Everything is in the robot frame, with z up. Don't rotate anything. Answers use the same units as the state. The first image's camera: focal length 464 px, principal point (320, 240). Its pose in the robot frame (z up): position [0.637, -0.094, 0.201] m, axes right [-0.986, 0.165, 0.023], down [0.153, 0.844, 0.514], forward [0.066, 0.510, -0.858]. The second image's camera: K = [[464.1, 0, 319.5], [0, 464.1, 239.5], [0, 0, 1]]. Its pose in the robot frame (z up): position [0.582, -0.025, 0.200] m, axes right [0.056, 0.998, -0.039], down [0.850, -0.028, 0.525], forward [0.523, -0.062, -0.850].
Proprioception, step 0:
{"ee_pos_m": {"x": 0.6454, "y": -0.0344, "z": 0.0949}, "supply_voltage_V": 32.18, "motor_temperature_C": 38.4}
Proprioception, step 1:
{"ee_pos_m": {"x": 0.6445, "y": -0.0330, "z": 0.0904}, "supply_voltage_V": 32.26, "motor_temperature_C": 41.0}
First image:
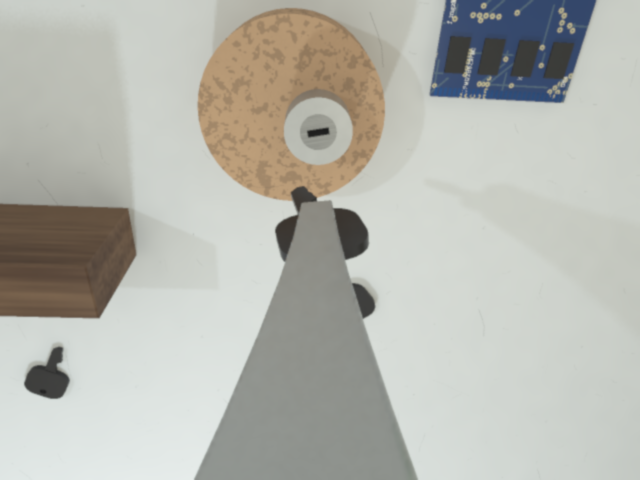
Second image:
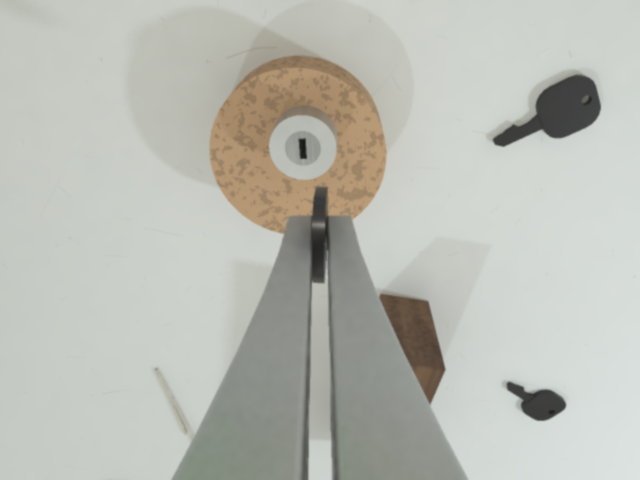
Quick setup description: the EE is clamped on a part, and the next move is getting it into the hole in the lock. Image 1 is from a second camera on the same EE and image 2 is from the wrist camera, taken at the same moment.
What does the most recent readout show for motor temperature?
41.0 C
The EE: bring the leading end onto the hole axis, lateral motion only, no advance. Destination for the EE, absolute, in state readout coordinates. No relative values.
{"x": 0.6367, "y": -0.0417, "z": 0.0904}
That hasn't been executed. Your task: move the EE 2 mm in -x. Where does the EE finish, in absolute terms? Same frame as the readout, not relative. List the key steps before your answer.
Now at {"x": 0.6445, "y": -0.0330, "z": 0.0904}
Move by {"x": -0.0020, "y": 0.0000, "z": 0.0000}
x: 0.6445 - 0.0020 = 0.6425
y: -0.0330 + 0.0000 = -0.0330
z: 0.0904 + 0.0000 = 0.0904
Answer: {"x": 0.6425, "y": -0.0330, "z": 0.0904}
